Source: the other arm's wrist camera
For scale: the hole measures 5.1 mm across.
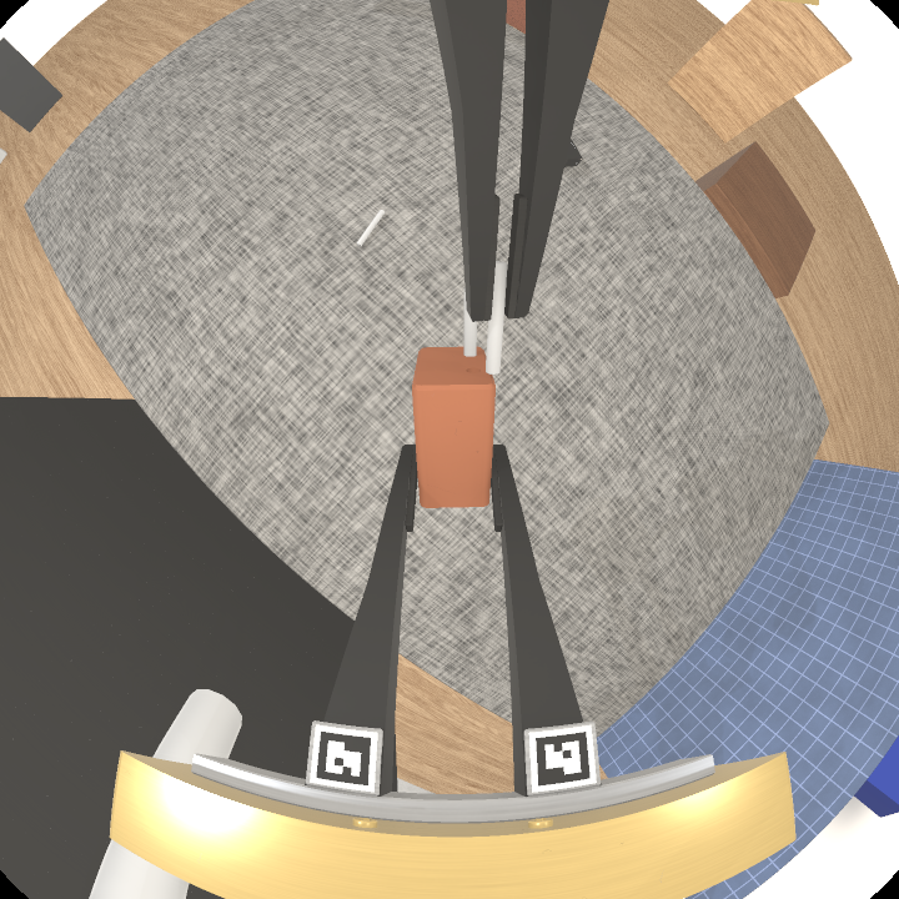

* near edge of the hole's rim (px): (473, 373)
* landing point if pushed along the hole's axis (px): (492, 376)
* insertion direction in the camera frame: [0.01, 0.85, 0.53]

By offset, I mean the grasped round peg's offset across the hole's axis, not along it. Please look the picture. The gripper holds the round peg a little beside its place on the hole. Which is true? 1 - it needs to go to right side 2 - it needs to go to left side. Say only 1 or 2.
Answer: 2

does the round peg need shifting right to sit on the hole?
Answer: no

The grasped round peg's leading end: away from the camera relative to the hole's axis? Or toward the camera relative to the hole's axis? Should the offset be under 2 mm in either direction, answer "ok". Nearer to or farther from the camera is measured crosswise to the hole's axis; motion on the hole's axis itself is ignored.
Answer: toward

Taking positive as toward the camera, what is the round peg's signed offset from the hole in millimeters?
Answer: +5.2 mm
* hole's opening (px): (473, 370)
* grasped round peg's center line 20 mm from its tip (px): (496, 312)
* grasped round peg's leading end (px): (492, 372)
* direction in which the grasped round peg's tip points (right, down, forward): [-0.01, 0.82, 0.57]
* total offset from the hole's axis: 8.2 mm
